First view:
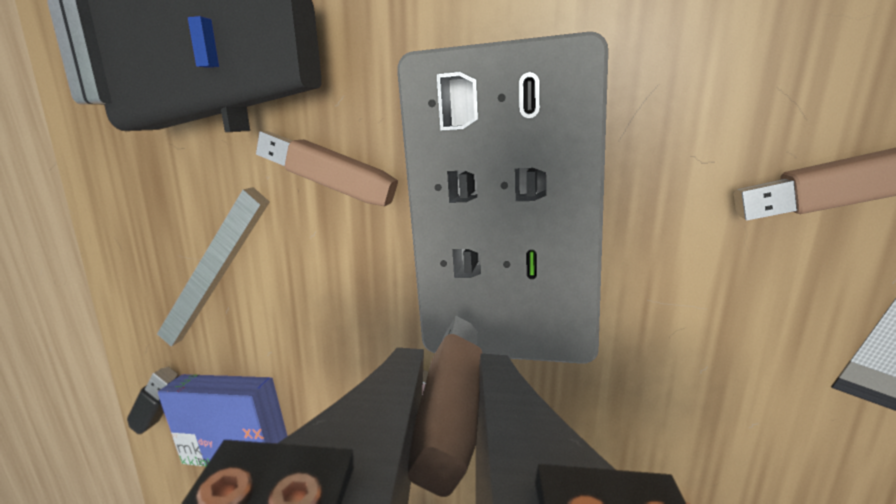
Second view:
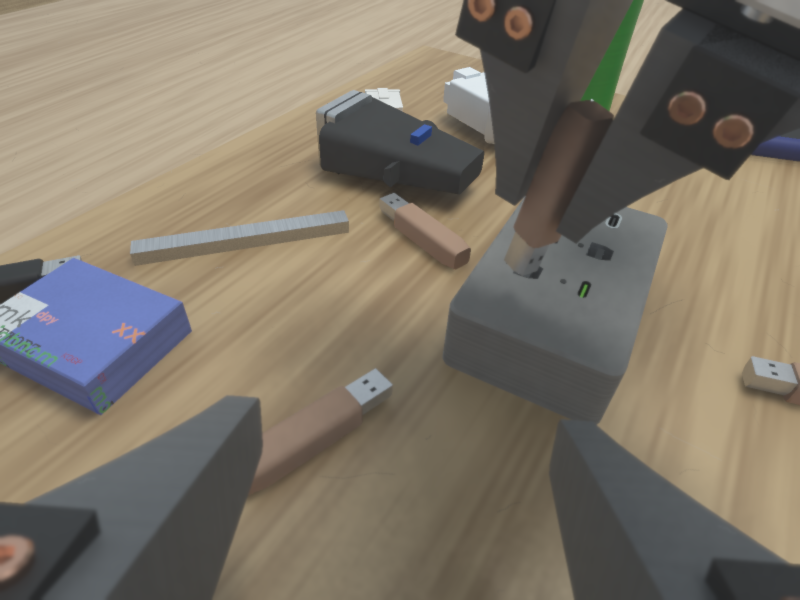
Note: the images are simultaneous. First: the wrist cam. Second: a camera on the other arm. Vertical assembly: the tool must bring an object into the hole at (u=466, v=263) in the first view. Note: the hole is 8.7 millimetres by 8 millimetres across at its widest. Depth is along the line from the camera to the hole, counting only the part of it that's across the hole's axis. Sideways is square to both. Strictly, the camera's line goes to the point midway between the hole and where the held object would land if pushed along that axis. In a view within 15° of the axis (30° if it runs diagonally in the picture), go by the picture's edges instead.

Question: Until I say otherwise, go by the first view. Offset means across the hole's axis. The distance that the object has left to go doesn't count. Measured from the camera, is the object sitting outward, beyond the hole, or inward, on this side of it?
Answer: Outward

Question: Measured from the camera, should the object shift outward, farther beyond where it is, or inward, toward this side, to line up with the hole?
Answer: Inward

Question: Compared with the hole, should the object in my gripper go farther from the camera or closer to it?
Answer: It should go closer to the camera.

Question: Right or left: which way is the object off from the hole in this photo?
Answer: It's off to the right.

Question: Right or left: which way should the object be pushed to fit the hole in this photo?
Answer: It should be pushed to the left.

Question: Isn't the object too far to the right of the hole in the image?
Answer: Yes

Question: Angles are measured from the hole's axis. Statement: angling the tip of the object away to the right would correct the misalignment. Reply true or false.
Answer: true

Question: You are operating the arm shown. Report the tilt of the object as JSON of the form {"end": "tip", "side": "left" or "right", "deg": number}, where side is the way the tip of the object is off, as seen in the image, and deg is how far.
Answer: {"end": "tip", "side": "left", "deg": 7}

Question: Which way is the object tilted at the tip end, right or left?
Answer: Left

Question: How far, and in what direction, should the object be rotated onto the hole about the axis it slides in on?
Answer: 31 degrees counterclockwise
